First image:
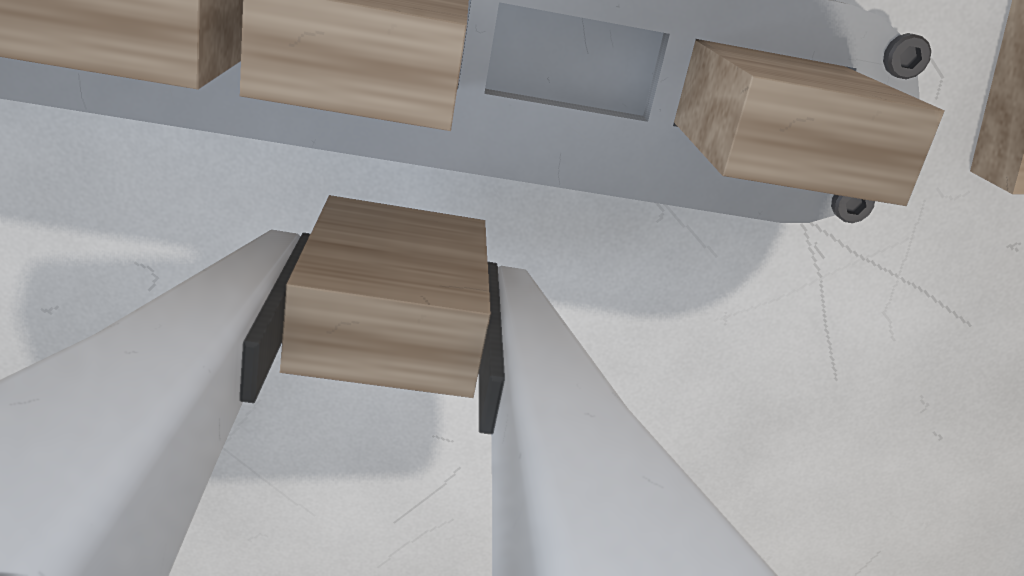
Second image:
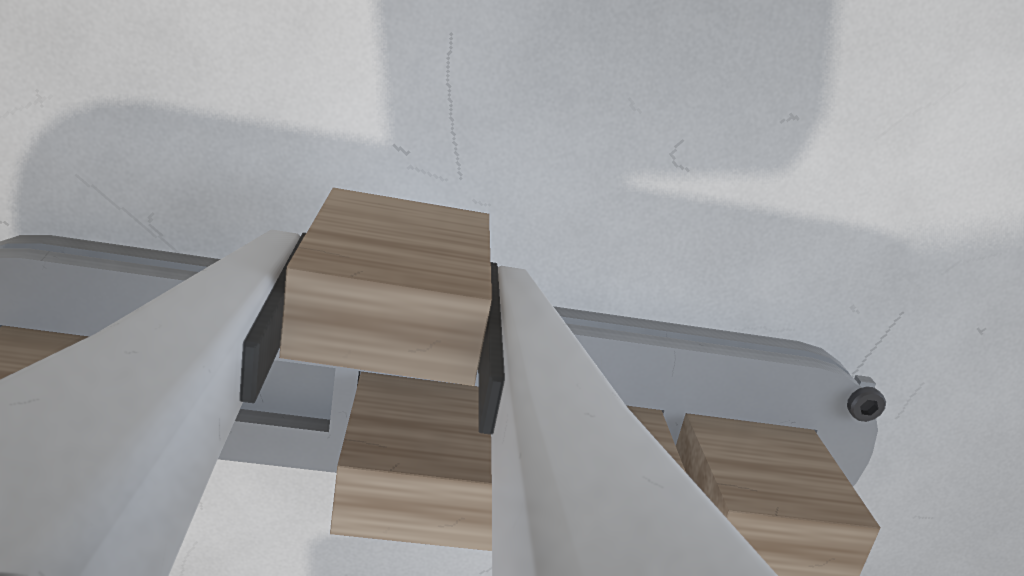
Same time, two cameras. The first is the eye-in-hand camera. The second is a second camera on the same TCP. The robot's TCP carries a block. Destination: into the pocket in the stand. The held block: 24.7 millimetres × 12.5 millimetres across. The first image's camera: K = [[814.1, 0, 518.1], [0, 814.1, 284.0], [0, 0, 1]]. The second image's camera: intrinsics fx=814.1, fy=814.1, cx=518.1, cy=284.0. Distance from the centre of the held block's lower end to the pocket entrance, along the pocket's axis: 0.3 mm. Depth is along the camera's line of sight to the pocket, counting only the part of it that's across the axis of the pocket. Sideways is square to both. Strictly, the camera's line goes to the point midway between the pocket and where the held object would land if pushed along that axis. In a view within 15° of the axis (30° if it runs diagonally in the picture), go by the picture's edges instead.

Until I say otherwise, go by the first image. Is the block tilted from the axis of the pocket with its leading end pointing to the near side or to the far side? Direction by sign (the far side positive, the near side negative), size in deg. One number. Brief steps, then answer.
Leading end at x=403, y=243
30 mm back along its center line: x=386, y=332
If it were straight, that would be at x=383, y=331
The difference has a component of 0.7 px to the far side
At about 6.92 px/mm, that's 0.7 / 6.92 = 0.1 mm
Its back end leans asin(0.1 / 30) = 0° that way
Answer: 0

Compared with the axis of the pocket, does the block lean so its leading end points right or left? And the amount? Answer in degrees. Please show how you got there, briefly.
Leading end at x=403, y=243
30 mm back along its center line: x=386, y=332
If it were straight, that would be at x=383, y=331
The difference has a component of 2.1 px right
At about 7.85 px/mm, that's 2.1 / 7.85 = 0.3 mm
Its back end leans asin(0.3 / 30) = 1° that way, so its leading end points left
Answer: Left, 1°

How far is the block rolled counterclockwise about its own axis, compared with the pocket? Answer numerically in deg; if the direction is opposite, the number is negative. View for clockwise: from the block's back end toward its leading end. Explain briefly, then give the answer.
Across its leading end, its midline runs from x=325, y=231 to x=478, y=255
Matched to the pocket, that would run from x=325, y=232 to x=478, y=254
So it's rolled about 1° clockwise
Answer: -1

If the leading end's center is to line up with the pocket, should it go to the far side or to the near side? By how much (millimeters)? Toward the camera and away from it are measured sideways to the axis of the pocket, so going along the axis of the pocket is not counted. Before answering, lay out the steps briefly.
The first image: leading end at x=403, y=243, pocket at x=576, y=64
The second image: leading end at x=406, y=237, pocket at x=258, y=391
Let g be the gap along the axis, d the offset away from the first image's camera, and s the offset to the right in the first image
s ≈ -27.8 mm
In the first image it looks 8.2 mm out along the axis: 0.21 g + 0.83 d + 0.53 s = 8.2
In the second image it looks -31.0 mm out along the axis: 0.56 g - 0.73 d + 0.4 s = -31.0
Solving: g = 0.4 mm, d = 27.5 mm
Answer: Near side, 27.5 mm
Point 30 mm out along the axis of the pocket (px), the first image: x=605, y=110
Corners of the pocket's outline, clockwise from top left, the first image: x=499, y=2, x=669, y=33, x=648, y=121, x=484, y=93
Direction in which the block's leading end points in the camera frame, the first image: [-0.06, -0.43, 0.90]
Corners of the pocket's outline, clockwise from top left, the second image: x=183, y=348, x=335, y=368, x=328, y=432, x=181, y=414
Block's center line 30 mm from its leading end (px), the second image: x=386, y=318
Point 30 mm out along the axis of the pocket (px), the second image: x=206, y=503
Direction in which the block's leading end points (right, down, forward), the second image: [-0.04, -0.40, 0.92]
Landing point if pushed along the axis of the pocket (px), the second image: x=406, y=236
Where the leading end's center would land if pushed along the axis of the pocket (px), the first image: x=403, y=242

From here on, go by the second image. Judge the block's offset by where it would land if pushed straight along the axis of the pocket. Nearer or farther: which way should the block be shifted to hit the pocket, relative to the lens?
Farther

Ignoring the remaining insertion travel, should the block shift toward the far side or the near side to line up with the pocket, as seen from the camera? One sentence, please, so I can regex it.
It should shift toward the far side.
